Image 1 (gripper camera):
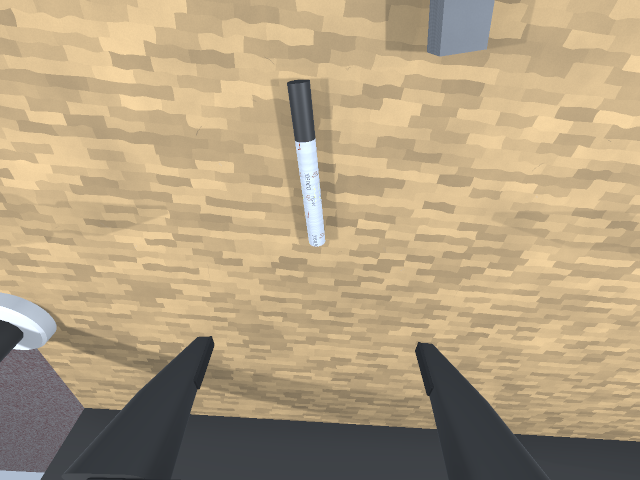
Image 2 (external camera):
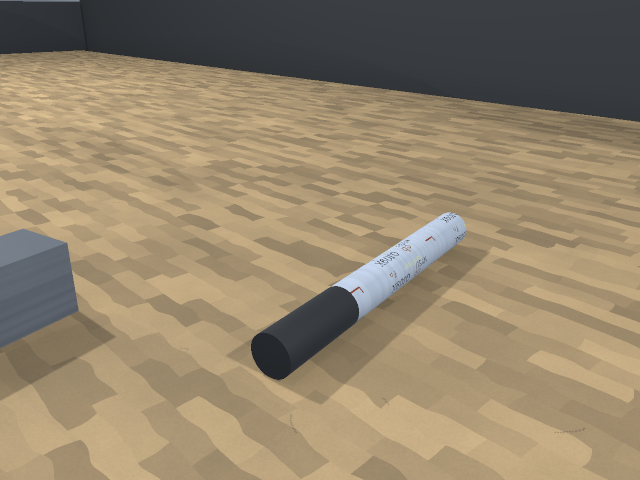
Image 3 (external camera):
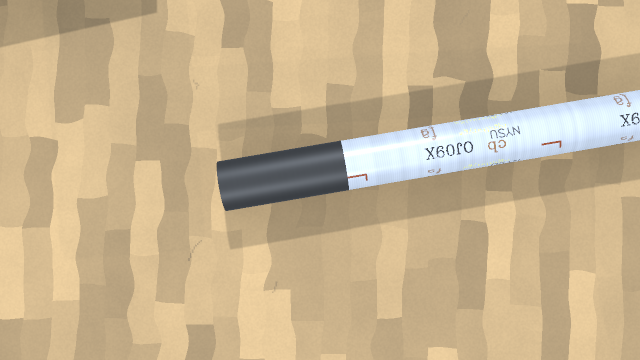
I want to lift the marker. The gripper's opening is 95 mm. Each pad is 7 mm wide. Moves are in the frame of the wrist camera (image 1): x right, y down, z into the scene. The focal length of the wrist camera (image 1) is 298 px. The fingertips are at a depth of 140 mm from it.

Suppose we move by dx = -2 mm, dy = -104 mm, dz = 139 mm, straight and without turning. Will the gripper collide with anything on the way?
Yes.

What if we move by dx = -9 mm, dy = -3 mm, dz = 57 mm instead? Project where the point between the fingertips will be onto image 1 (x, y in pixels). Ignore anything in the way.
[302, 308]

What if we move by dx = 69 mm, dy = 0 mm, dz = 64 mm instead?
[417, 310]
